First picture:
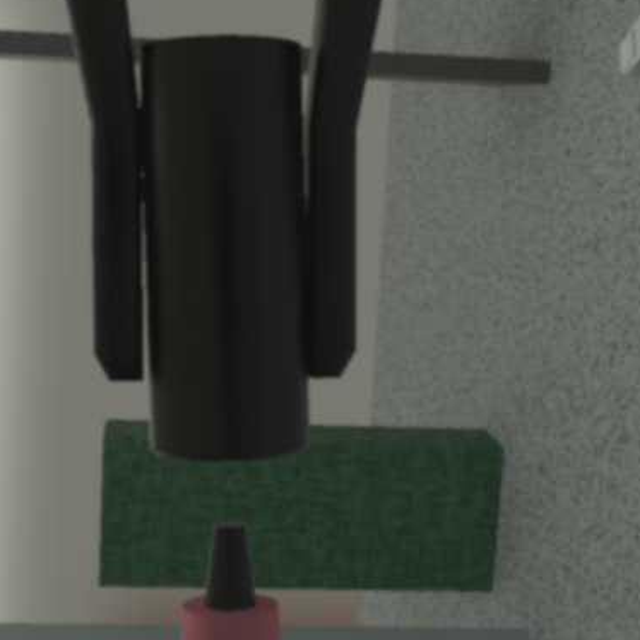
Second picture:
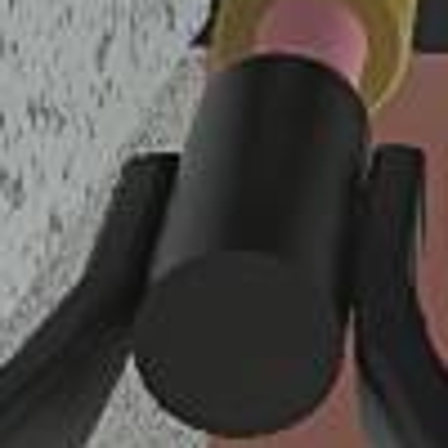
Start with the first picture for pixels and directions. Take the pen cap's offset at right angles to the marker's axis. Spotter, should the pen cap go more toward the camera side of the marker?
No
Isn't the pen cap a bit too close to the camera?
Yes
